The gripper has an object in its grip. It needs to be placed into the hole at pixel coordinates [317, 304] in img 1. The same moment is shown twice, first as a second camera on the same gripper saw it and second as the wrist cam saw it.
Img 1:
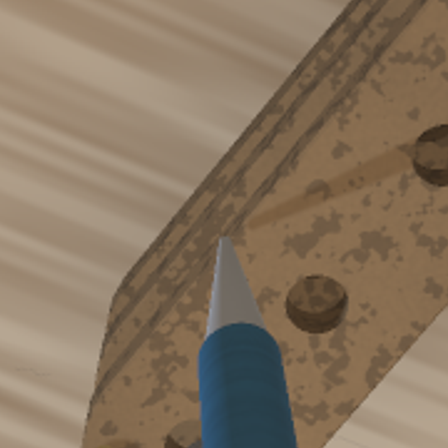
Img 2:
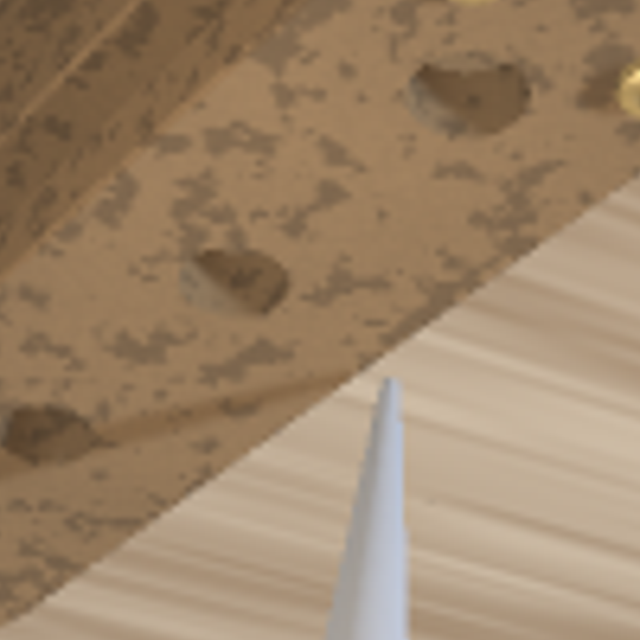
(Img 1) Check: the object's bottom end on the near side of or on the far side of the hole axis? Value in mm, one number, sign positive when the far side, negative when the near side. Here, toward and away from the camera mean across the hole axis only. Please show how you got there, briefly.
Img 1: tip at (225, 241), hole at (317, 304)
Img 2: tip at (390, 384), hole at (234, 282)
Let g be the gap along the axis, d the offset away from img 1's camera, and s the offset to the right in img 1
s ≈ -10.3 mm
In img 1 it looks -7.9 mm out along the axis: 0.42 g + 0.9 d + 0.06 s = -7.9
In img 2 it looks 6.2 mm out along the axis: 0.78 g - 0.63 d + 0.06 s = 6.2
Solving: g = 1.6 mm, d = -8.8 mm
Answer: -8.8
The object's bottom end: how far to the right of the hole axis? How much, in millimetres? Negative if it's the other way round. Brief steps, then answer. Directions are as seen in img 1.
Tip at (225, 241), hole at (317, 304)
Gap along the axis ≈ 1.7 mm
Pushed straight in, it lands at (225, 236)
Its miss has a component of 89.5 px left
Scale that way ≈ 8.7 px/mm
Offset = 89.5 / 8.7 = 10.3 mm
Answer: -10.3
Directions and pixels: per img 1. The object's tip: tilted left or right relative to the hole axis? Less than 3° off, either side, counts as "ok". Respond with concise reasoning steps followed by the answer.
Tip at (225, 241)
30 mm back along its center line: (240, 366)
If it were straight, that would be at (219, 366)
The difference has a component of 20.5 px right
At about 10.69 px/mm, that's 20.5 / 10.69 = 1.9 mm
Its rear end leans asin(1.9 / 30) = 4° that way, so its tip points left
Answer: left
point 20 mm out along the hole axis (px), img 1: (325, 388)
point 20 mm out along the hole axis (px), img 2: (216, 541)
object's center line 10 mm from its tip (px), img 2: (379, 506)
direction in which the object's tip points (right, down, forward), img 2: [0.09, -0.83, 0.54]
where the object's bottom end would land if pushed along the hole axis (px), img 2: (390, 365)
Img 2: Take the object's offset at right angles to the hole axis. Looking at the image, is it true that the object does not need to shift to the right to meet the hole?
Yes
